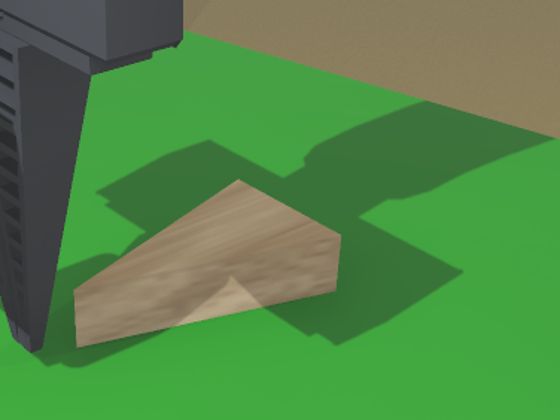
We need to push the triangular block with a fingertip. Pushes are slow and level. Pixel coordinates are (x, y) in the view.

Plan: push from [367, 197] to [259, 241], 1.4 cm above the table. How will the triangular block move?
It slides along with almost no turn.
